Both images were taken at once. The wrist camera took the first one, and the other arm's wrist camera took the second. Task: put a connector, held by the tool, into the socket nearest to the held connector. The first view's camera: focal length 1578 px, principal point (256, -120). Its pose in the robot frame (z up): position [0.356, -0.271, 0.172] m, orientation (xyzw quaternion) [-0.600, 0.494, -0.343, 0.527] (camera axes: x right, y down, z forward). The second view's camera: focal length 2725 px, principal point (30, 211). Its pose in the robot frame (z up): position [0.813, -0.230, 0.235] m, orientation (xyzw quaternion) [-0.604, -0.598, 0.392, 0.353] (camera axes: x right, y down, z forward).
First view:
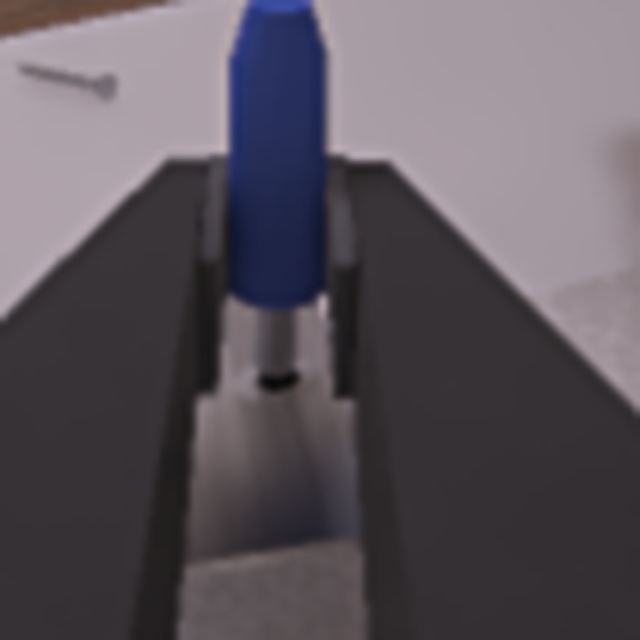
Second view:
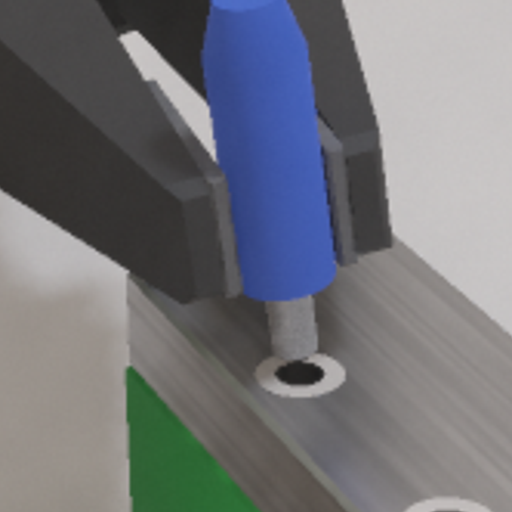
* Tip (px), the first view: (275, 369)
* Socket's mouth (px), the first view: (277, 380)
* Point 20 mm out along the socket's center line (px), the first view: (260, 232)
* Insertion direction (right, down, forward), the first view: [0.11, 0.97, 0.21]
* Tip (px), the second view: (296, 353)
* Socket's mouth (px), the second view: (299, 374)
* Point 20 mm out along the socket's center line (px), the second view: (298, 225)
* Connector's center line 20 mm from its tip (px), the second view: (276, 208)
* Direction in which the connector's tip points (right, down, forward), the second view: [0.16, 0.87, 0.46]
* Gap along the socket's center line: 2.2 mm
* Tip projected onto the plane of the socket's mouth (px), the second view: (296, 369)
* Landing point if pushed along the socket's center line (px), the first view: (277, 385)
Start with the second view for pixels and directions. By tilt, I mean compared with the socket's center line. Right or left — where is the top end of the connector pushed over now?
It is pushed over to the left.
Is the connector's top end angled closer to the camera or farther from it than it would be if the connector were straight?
It's angled closer to the camera.
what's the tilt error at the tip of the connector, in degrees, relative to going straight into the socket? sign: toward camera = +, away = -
-2°
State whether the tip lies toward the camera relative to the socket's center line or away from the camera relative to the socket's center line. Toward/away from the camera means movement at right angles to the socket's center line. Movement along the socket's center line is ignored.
Away
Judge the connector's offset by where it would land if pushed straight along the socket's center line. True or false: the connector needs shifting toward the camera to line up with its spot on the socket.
True
